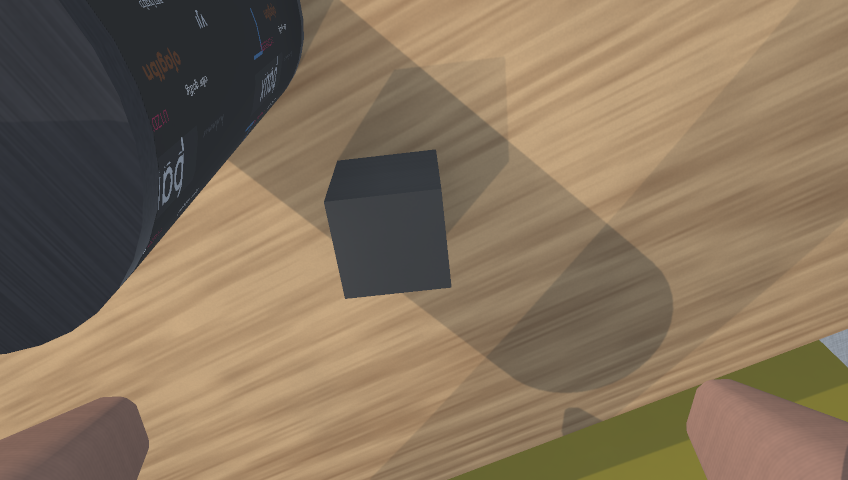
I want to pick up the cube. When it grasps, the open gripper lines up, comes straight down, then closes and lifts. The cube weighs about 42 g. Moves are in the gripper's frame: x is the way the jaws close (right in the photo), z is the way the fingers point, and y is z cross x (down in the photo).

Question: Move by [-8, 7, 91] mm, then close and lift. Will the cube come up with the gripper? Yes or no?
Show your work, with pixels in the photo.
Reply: Open fingertips: [240, 230] and [543, 223]
Their height above the table: 22 mm
Way in: clear.
The fingers overlap it by 13 mm from their tips.
Width at the pads: 37 mm
Once gripped, the pads press on it about 5° from head-on.
Weight: about 42 g
Center of mass: [392, 221], 0 mm horizontally from the middle of where it's gripped
The pads can hold that.
Answer: Yes

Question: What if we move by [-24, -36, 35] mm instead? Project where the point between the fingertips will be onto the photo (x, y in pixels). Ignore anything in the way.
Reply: [301, 168]

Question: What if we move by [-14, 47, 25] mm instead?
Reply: [367, 470]

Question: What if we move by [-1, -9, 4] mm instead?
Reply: [411, 364]

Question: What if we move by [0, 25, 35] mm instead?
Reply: [418, 383]

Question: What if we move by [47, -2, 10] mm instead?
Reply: [648, 362]

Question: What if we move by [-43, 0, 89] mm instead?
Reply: [283, 214]

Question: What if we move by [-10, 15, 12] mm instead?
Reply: [372, 423]

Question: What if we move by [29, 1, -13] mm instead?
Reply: [596, 473]
